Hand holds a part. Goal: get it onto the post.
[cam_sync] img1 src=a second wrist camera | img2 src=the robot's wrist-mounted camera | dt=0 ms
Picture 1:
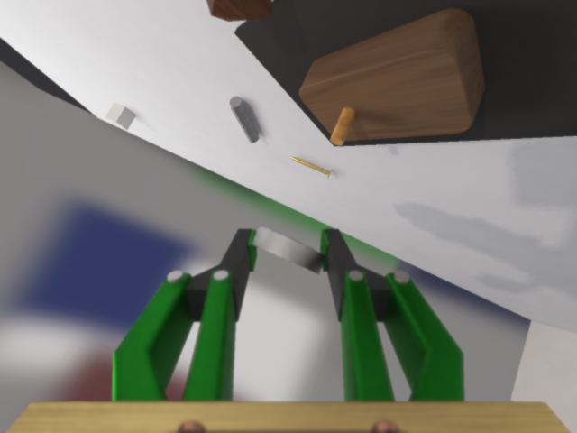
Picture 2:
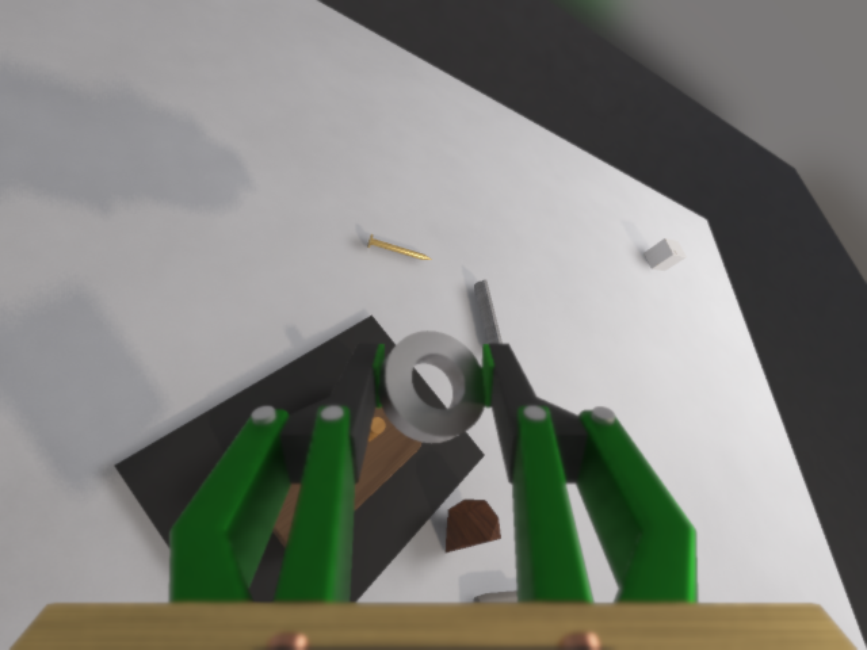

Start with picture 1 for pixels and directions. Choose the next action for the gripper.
It's lined up and straight, so guide it straight on.
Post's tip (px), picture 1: [336, 141]
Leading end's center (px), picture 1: [292, 242]
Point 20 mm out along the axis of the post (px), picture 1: [320, 177]
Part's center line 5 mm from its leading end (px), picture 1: [287, 252]
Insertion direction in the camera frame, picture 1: [0.41, -0.90, 0.16]
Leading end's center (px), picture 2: [427, 389]
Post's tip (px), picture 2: [377, 425]
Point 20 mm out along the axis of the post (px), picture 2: [392, 412]
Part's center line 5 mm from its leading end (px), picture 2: [434, 384]
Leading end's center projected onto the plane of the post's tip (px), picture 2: [377, 430]
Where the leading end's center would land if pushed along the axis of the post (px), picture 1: [337, 139]
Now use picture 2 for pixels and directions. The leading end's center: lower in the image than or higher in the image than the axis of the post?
Lower
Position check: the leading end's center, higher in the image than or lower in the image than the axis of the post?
Lower
